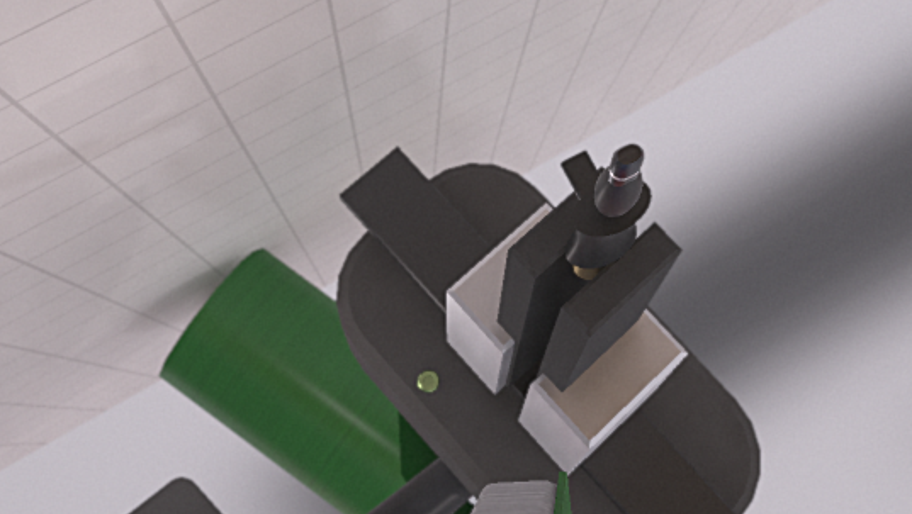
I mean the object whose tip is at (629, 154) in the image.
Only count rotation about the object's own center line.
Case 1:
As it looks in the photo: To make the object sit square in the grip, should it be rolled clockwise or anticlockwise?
anticlockwise
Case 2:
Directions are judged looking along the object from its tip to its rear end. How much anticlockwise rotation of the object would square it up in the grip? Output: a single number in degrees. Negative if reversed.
15
